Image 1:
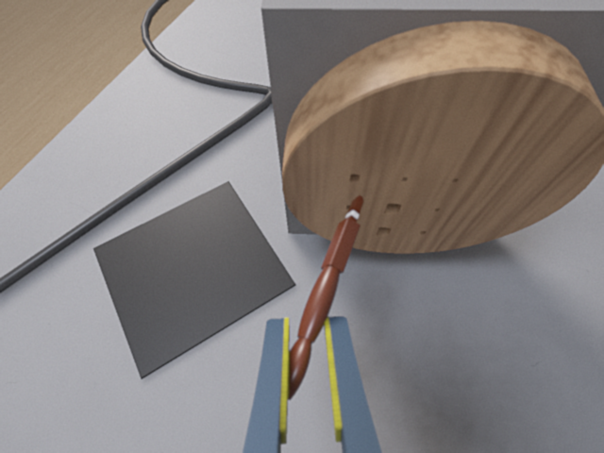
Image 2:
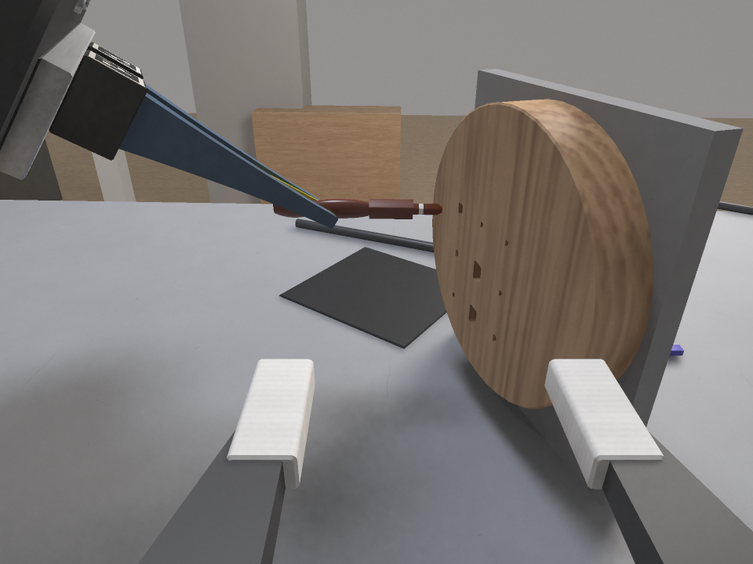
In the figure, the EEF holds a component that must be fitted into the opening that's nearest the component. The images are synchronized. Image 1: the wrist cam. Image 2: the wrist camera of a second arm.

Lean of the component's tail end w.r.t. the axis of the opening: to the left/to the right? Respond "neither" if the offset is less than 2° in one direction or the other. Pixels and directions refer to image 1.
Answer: Left

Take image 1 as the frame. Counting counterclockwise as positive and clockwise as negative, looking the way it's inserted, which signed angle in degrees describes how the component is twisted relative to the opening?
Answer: -26°

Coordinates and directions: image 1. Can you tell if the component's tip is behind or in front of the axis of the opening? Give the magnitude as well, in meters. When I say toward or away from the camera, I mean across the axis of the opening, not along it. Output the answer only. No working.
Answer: In front, 0.0011 m

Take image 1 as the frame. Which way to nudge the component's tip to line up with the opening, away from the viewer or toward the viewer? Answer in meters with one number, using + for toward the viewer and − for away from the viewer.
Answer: -0.0011

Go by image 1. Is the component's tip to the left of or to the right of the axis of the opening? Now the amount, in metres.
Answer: Right, 0.0015 m

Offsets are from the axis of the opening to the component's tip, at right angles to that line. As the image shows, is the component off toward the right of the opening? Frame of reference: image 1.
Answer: Yes

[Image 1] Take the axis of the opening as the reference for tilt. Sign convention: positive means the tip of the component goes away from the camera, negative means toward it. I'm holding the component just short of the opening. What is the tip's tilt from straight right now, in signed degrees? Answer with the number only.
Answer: 3

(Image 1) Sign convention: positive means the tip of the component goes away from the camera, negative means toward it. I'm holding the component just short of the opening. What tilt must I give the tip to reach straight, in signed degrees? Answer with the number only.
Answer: -3

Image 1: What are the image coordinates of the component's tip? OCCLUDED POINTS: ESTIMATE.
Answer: (359, 197)

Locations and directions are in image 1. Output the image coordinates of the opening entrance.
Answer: (354, 178)

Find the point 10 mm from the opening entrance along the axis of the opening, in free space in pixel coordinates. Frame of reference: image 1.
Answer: (355, 201)

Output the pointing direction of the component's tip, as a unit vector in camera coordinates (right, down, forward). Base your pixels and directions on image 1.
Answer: [0.37, -0.81, 0.45]

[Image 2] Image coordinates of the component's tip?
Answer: (441, 209)

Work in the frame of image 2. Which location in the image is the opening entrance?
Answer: (460, 208)

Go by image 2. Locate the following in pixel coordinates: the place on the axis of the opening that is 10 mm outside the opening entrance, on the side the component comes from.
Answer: (437, 211)

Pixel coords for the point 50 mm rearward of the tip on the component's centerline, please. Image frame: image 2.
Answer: (315, 208)

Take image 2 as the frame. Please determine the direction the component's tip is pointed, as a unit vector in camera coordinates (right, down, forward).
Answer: [1.00, 0.01, 0.00]

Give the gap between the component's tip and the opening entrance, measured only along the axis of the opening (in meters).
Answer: 0.0089 m

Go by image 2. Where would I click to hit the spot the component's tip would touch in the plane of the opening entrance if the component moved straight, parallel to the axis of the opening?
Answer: (462, 207)

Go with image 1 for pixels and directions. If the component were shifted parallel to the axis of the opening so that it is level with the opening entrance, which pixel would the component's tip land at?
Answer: (359, 176)

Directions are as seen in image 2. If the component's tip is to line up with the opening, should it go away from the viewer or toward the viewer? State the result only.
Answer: Away
